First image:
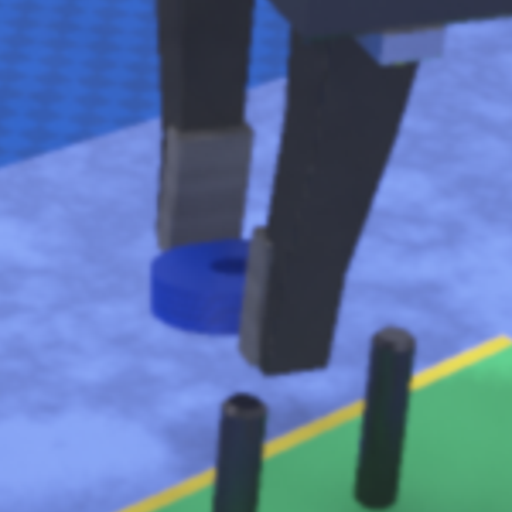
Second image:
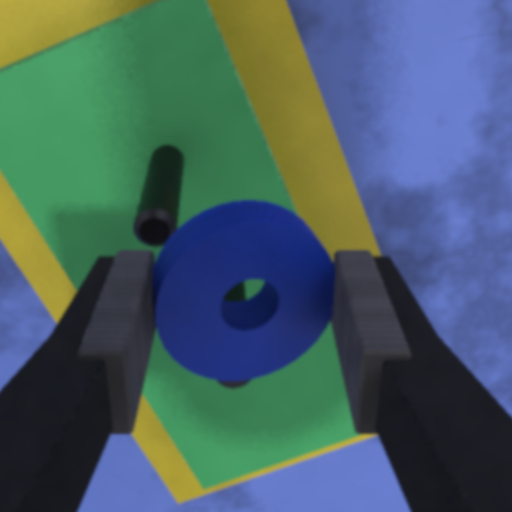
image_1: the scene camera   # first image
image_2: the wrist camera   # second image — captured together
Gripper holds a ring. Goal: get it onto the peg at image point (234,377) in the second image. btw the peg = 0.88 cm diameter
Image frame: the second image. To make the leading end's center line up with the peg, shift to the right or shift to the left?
left

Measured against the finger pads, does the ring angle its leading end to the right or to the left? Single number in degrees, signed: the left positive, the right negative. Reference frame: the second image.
14

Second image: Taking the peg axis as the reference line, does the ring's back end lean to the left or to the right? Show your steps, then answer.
Leading end at [238, 278]
10 mm back along its center line: [252, 310]
If it were straight, that would be at [241, 311]
The difference has a component of 10.6 px to the right
At about 5.83 px/mm, that's 10.6 / 5.83 = 1.8 mm
Its back end leans asin(1.8 / 10) = 10° that way, so its leading end points to the left
Answer: right

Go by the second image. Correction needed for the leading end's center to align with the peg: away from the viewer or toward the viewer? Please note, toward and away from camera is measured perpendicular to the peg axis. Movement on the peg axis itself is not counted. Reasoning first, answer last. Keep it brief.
The second image: leading end at [238, 278], peg at [234, 377]
The first image: leading end at [236, 308], peg at [394, 334]
Let g be the gap along the axis, d the offset away from the second image's camera, and s the offset to the right in the second image
s ≈ 2.2 mm
In the second image it looks -17.3 mm out along the axis: 0.69 g + 0.73 d - 0.01 s = -17.3
In the first image it looks -29.7 mm across the axis (right is positive): 0.85 d - 0.53 s = -29.7
Solving: g = 10.5 mm, d = -33.6 mm
Answer: away
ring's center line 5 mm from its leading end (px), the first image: [236, 283]
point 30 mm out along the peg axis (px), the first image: [411, 195]
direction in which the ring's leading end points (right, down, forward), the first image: [0.06, 0.94, 0.34]
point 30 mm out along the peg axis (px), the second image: [241, 502]
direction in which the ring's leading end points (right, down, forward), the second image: [-0.24, -0.35, 0.91]
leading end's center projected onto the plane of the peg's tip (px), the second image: [236, 249]
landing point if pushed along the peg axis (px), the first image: [232, 355]

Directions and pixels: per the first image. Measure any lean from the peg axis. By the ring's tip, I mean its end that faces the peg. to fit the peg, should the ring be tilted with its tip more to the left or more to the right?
left

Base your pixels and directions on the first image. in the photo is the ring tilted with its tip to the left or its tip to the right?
right

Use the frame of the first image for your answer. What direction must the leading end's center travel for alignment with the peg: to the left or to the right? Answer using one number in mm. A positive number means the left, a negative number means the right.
-30.1
